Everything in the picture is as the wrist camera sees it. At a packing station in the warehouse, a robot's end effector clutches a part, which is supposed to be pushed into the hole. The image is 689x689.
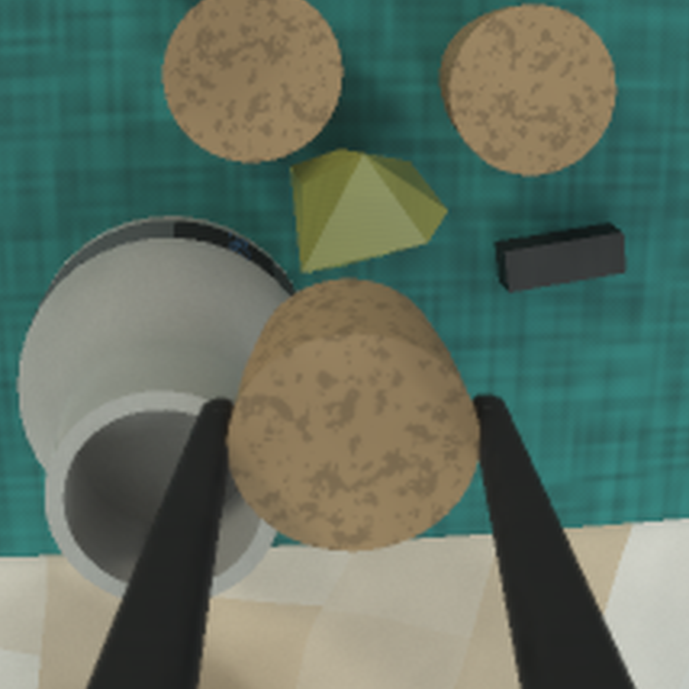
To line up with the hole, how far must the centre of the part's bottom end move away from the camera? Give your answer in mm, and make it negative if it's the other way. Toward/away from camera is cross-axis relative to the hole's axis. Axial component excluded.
+21.0
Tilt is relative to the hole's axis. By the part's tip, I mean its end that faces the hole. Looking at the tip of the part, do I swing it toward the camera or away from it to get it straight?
Away
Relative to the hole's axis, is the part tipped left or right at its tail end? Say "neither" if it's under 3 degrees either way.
Left
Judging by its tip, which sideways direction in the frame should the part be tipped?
Left
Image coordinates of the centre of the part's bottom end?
[347, 364]
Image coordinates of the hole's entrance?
[162, 503]
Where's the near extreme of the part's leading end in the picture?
[340, 279]
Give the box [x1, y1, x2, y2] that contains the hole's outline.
[63, 409, 262, 590]
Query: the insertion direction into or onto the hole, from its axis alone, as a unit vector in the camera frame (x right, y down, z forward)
[-0.17, -0.33, 0.93]
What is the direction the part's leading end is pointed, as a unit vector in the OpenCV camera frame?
[-0.08, -0.45, 0.89]
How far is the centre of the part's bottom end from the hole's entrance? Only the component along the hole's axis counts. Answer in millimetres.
5.4 mm
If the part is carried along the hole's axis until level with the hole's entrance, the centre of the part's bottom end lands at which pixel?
[342, 351]
